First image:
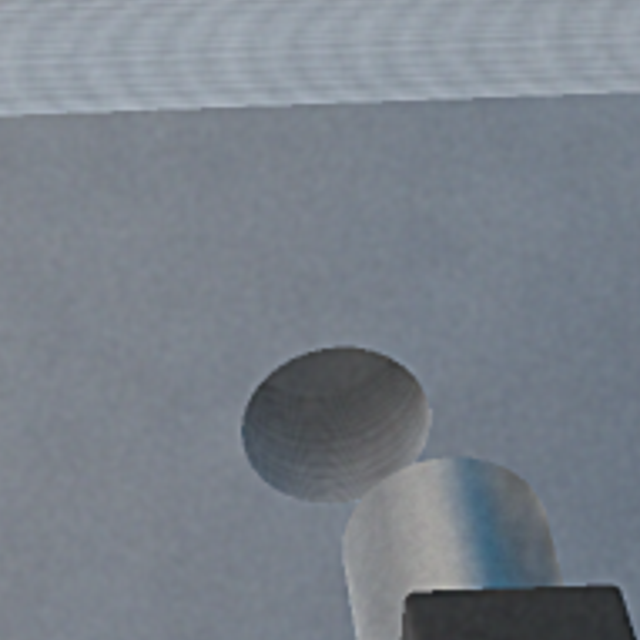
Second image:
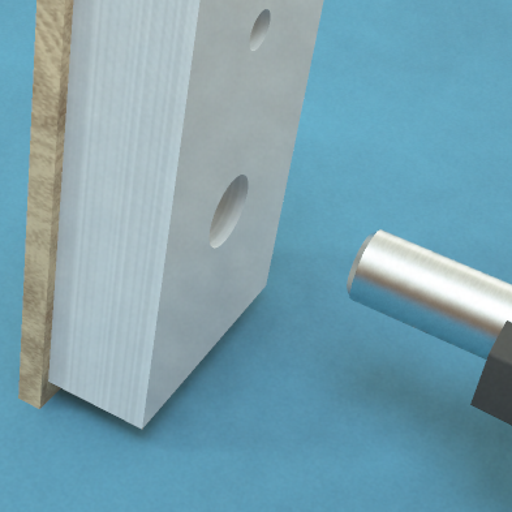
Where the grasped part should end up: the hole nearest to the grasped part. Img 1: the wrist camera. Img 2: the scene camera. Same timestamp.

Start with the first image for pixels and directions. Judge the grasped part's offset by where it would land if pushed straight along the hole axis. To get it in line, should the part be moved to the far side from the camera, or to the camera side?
To the far side from the camera, 6 mm.
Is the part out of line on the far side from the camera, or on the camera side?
On the camera side, 6 mm.
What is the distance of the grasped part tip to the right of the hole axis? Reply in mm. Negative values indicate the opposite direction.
6
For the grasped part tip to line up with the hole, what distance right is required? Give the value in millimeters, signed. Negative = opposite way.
-6
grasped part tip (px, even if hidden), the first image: [442, 530]
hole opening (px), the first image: [335, 426]
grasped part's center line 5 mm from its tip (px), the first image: [452, 577]
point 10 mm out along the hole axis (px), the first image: [349, 509]
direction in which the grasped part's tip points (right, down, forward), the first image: [0.00, -0.65, 0.76]
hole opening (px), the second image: [229, 211]
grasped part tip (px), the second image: [360, 262]
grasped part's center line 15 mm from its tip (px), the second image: [441, 297]
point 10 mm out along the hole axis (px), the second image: [281, 234]
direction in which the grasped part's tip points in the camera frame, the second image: [-0.88, -0.38, 0.30]
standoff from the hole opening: 22 mm
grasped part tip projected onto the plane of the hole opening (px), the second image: [244, 211]
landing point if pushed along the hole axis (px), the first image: [402, 339]
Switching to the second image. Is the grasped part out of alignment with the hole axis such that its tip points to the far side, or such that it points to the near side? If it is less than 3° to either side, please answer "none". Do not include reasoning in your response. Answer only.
none
